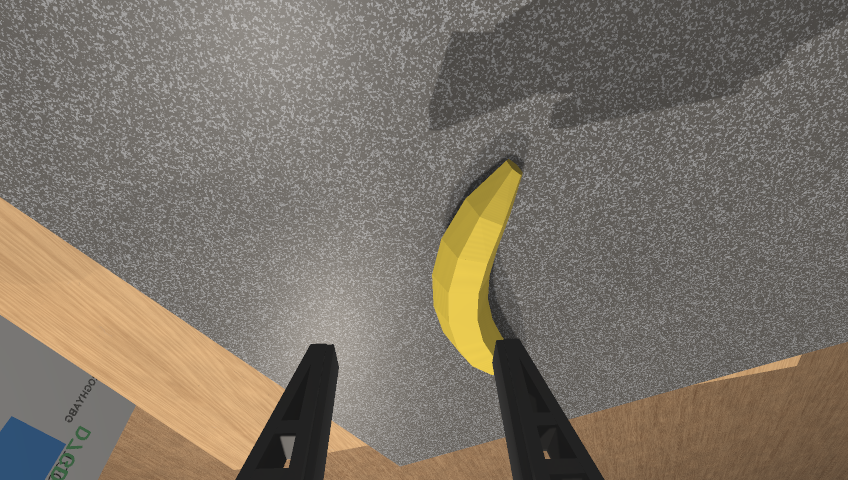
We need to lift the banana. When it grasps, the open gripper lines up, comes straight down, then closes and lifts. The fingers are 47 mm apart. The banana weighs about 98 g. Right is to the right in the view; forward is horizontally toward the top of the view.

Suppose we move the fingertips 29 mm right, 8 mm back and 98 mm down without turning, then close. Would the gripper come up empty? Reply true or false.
true
